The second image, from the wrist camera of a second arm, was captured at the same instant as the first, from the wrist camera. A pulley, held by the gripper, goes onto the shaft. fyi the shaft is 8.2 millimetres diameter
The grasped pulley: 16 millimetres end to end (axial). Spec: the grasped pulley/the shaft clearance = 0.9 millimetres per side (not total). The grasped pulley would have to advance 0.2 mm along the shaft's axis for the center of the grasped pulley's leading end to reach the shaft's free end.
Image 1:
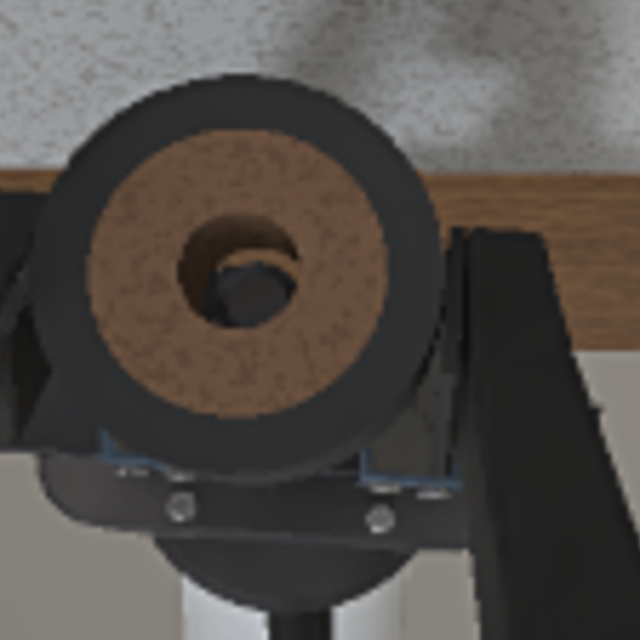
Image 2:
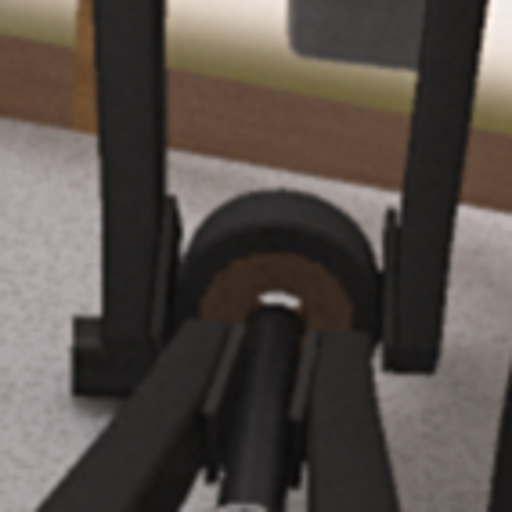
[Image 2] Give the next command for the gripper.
It's lined up and straight, so push it straight on.
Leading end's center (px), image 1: (258, 301)
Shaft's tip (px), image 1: (257, 302)
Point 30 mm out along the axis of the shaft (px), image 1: (218, 237)
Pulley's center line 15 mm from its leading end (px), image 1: (240, 272)
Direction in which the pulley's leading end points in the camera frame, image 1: [-0.09, 0.17, 0.98]
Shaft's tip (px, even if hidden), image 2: (276, 321)
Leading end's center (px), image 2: (277, 321)
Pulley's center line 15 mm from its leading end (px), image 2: (282, 283)
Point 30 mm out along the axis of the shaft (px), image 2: (286, 250)
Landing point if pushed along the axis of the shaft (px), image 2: (277, 322)
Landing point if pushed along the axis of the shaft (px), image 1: (258, 301)
